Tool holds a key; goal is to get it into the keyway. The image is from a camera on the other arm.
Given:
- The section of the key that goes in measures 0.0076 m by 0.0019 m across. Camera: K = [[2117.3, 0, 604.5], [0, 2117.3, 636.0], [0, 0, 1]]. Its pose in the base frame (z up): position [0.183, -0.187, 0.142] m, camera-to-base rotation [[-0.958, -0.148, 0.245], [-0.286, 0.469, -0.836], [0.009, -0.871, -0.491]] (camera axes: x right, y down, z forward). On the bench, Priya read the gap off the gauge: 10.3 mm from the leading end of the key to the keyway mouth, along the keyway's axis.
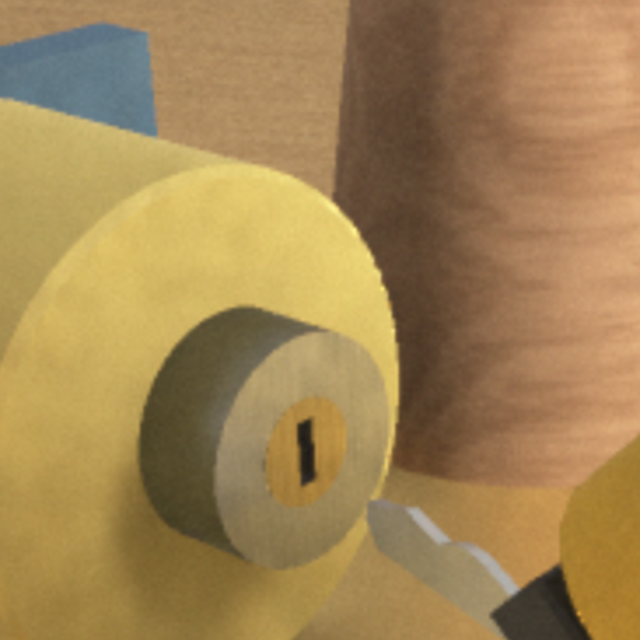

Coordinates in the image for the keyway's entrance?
[306, 452]
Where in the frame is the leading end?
[373, 508]
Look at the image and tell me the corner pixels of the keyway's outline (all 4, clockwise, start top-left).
[296, 423], [311, 416], [315, 480], [300, 487]
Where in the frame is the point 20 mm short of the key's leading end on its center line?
[487, 588]
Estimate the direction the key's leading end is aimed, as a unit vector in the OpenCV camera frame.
[-0.69, -0.48, 0.54]
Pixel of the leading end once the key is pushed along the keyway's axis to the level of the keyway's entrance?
[309, 484]
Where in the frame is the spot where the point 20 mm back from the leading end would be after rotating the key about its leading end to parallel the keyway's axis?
[505, 557]
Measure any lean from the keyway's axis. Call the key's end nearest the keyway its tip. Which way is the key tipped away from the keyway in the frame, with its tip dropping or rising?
rising
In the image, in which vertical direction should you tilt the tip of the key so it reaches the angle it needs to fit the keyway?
Down
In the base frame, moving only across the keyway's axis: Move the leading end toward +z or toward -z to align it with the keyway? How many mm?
+z, 4.3 mm
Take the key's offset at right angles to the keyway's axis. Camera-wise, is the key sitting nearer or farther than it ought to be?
farther
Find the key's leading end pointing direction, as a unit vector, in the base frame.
[0.87, -0.47, 0.15]
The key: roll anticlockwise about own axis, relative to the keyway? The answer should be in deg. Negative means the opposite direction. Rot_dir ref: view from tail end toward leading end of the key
-9
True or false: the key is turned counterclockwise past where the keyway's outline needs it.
False
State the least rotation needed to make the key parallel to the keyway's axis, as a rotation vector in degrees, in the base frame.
[3, 8, 8]
